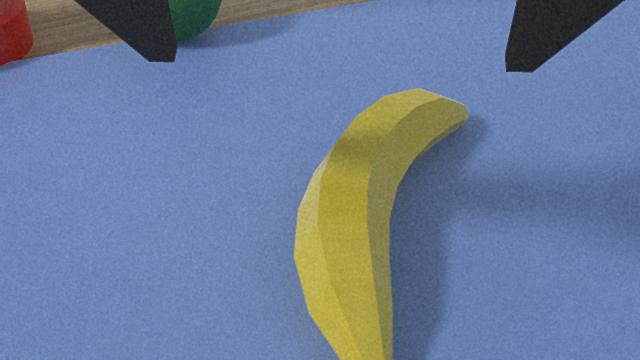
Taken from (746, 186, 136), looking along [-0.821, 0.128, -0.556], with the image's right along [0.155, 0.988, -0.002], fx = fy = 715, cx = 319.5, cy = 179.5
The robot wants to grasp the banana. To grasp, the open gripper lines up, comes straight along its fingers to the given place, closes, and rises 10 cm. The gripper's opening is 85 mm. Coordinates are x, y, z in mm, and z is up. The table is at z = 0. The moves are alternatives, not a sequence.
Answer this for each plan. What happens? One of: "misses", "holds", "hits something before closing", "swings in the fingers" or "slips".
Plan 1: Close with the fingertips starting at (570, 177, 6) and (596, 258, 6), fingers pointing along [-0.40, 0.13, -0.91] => holds
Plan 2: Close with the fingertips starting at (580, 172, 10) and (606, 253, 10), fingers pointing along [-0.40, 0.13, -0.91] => holds
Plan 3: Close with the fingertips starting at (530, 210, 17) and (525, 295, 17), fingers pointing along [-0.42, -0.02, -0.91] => slips
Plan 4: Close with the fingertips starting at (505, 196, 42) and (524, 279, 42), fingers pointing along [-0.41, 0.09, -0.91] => misses
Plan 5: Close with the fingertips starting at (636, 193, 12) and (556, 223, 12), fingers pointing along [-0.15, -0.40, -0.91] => hits something before closing
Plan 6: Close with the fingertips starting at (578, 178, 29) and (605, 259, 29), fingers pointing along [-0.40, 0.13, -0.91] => misses
